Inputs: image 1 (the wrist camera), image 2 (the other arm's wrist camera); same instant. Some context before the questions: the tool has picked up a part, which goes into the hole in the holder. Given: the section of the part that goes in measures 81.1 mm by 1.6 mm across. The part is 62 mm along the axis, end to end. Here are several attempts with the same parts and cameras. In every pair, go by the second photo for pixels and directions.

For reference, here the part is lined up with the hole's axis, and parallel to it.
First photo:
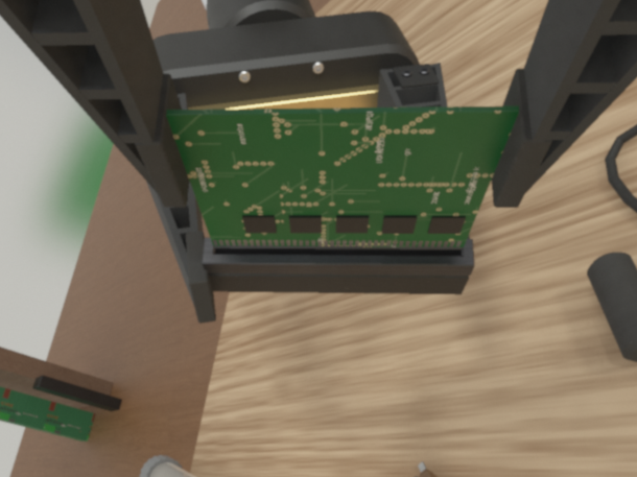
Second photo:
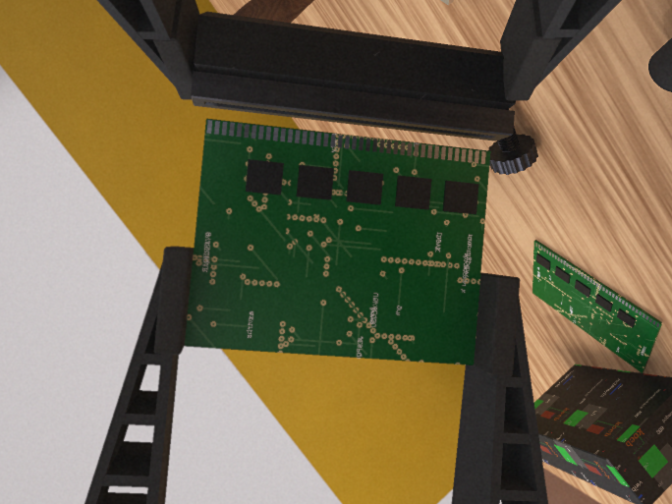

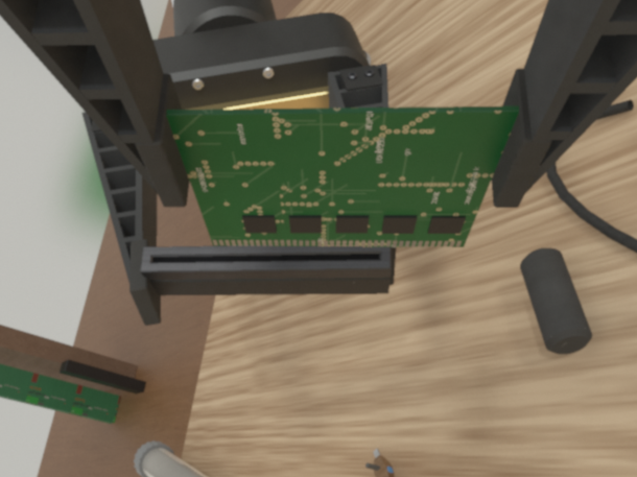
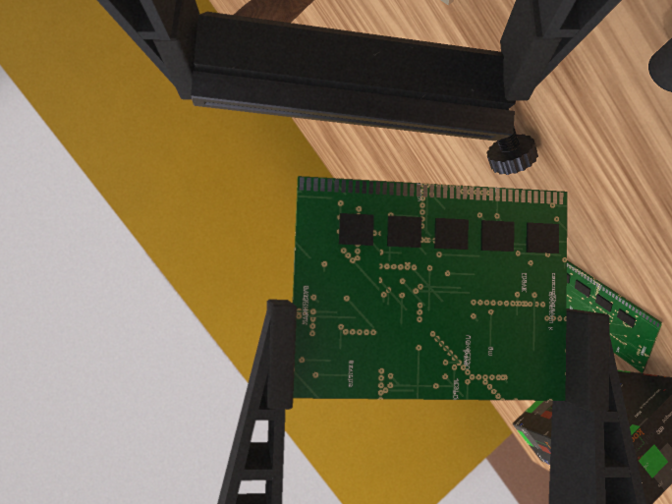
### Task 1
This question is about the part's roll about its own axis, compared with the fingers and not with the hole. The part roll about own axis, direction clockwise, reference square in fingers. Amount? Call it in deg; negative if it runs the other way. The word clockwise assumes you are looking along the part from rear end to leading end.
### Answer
0
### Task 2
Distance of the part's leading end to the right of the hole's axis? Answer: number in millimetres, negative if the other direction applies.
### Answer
25
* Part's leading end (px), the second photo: (435, 184)
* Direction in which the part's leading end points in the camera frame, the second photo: [0.04, -1.00, 0.06]
